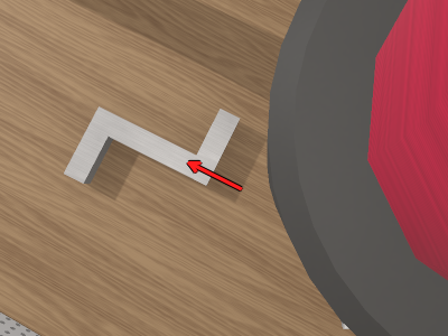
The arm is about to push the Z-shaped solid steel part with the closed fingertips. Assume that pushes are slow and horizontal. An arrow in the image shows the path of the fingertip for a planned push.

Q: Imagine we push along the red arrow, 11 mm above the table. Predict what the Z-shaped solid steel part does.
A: It slides along with almost no turn.
